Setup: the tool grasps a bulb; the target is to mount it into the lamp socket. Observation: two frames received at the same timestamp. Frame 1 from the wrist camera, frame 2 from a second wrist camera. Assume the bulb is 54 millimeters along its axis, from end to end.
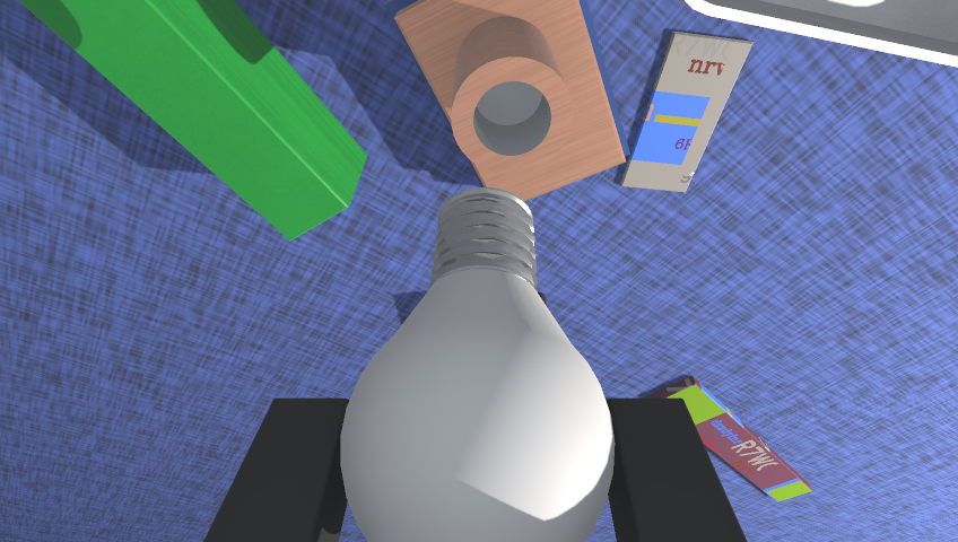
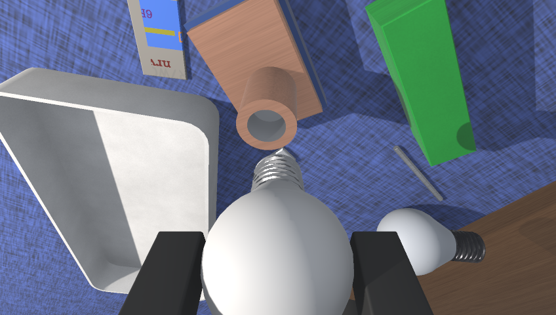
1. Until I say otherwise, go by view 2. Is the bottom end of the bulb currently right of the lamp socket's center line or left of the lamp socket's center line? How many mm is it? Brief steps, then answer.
Leading end at [277, 174], lamp socket at [266, 126]
Gap along the axis ≈ 33.5 mm
Pushed straight in, it lands at [281, 120]
Its miss has a component of 14.0 px right
Scale that way ≈ 2.25 px/mm
Offset = 14.0 / 2.25 = 6.2 mm
Final answer: Right, 6.2 mm

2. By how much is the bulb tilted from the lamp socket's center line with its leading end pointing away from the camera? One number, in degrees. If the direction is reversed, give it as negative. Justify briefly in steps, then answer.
If it were straight, the bulb would be seen about 45° from end-on
It's seen about 32° from end-on
Its back end leans 45 - 32 = 13° towards the camera, so its leading end points away from the camera
Final answer: +13

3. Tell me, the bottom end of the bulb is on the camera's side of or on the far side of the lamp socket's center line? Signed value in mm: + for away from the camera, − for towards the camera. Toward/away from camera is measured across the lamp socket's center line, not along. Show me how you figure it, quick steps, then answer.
View 2: leading end at [277, 174], lamp socket at [266, 126]
View 1: leading end at [486, 219], lamp socket at [512, 120]
Let g be the gap along the axis, d the offset away from view 2's camera, and s the offset to the right in view 2
s ≈ 6.2 mm
In view 2 it looks 15.8 mm out along the axis: 0.58 g + 0.82 d - 0.04 s = 15.8
In view 1 it looks 15.6 mm out along the axis: 0.41 g - 0.88 d - 0.26 s = 15.6
Solving: g = 33.4 mm, d = -4.0 mm
Final answer: -4.0

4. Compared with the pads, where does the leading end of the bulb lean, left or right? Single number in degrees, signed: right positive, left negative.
-1

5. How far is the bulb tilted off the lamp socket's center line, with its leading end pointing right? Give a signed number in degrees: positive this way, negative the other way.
-1
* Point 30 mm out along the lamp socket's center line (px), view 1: [523, 191]
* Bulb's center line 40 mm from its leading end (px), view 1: [477, 459]
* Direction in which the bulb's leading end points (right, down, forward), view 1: [0.02, -0.80, 0.60]
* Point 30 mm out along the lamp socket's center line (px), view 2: [260, 173]
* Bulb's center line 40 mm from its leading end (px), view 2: [277, 271]
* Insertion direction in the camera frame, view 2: [0.03, -0.64, 0.77]
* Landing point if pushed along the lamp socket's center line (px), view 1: [483, 135]

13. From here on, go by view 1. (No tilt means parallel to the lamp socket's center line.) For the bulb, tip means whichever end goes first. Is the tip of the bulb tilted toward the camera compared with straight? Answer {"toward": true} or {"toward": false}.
{"toward": true}

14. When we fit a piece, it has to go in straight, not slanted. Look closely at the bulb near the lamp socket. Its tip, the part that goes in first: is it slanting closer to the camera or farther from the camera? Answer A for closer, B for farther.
A
